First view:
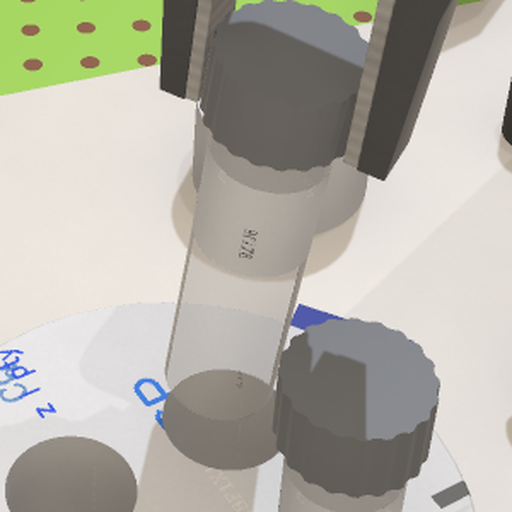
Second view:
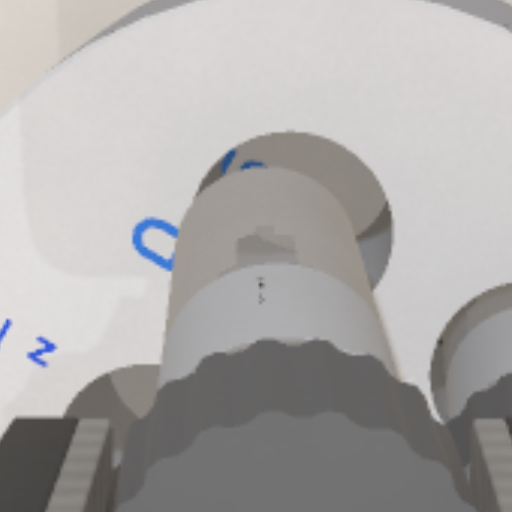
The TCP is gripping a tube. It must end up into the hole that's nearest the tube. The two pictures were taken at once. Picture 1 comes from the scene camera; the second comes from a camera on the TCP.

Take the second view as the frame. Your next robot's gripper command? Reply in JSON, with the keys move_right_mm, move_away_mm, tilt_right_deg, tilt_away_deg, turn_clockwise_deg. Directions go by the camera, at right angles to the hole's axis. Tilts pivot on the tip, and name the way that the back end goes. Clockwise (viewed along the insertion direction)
{"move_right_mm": 1.9, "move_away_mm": -0.4, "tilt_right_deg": -6, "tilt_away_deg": 2, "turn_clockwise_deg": 0}
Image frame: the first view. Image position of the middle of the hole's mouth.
[226, 418]
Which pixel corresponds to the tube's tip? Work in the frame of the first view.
[218, 379]
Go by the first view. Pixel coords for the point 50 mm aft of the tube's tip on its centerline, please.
[266, 166]
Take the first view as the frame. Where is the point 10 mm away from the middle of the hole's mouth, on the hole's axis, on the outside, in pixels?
[229, 378]
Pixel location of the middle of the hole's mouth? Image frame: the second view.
[290, 232]
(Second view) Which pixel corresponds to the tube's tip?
[265, 253]
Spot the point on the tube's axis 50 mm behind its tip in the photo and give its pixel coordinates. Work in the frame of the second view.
[282, 443]
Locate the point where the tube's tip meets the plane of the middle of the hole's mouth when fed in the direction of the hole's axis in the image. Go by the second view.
[272, 232]
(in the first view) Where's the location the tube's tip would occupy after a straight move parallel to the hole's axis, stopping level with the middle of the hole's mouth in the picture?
[215, 413]
